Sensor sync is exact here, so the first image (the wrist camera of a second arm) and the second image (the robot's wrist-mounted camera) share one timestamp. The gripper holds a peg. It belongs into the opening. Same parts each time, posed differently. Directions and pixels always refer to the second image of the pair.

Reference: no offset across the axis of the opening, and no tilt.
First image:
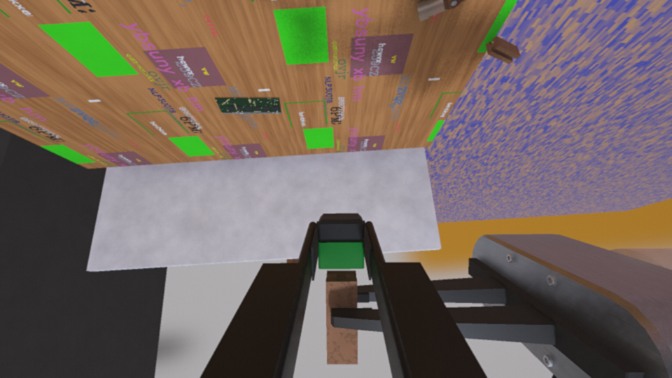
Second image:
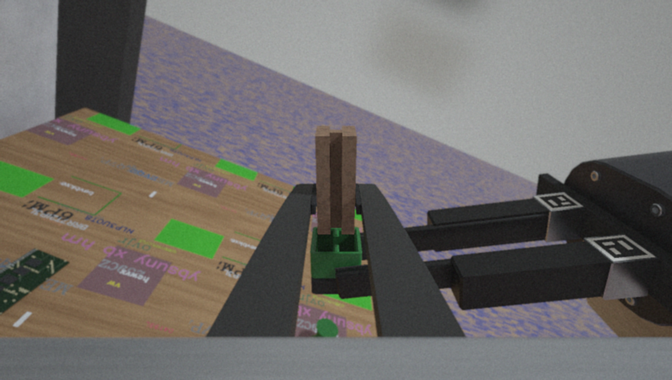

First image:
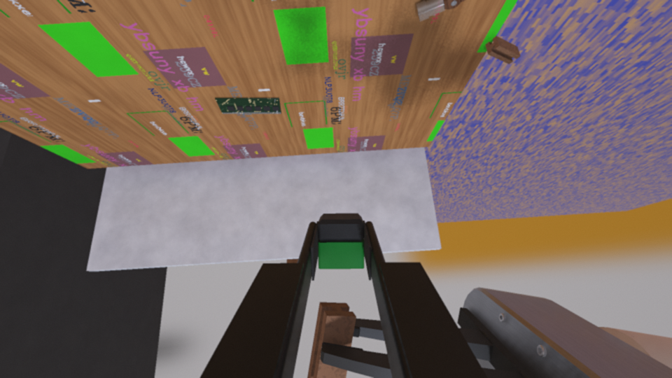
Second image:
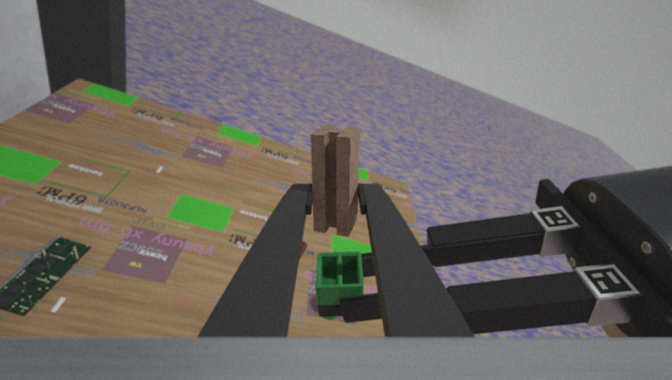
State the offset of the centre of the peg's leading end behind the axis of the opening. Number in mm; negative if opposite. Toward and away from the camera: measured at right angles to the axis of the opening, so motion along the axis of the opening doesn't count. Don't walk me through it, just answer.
2.3
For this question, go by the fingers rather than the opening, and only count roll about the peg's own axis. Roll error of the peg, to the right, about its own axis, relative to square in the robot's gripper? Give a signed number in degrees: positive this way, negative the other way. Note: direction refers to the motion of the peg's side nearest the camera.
-17
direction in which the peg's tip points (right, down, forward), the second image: [0.00, 0.91, 0.42]

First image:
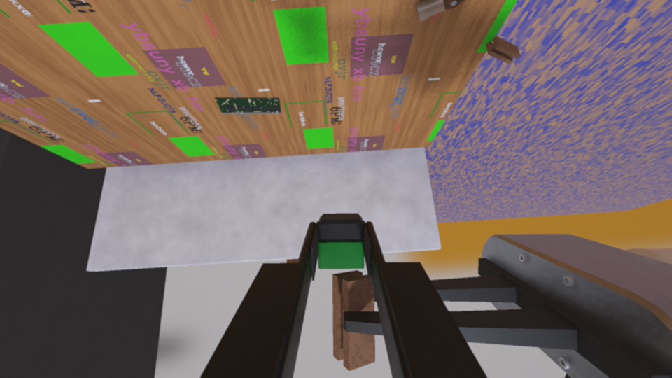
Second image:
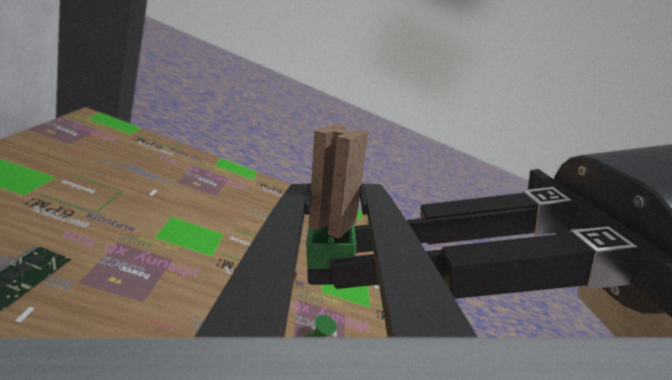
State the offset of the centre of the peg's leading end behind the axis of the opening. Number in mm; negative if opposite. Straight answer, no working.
-6.0
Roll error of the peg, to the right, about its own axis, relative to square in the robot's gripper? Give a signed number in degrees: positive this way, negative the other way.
-31
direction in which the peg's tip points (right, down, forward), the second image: [-0.09, 0.90, 0.42]
